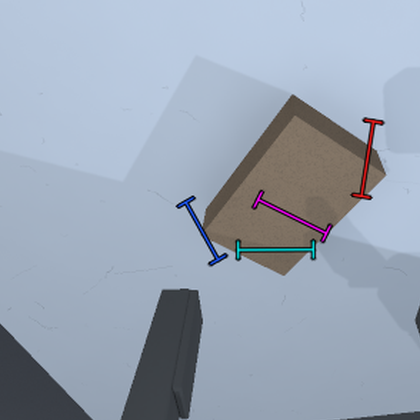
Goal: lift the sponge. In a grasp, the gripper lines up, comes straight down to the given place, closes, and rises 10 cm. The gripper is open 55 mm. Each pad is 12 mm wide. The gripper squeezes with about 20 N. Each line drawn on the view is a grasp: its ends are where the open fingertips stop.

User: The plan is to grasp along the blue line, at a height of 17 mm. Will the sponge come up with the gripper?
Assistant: No
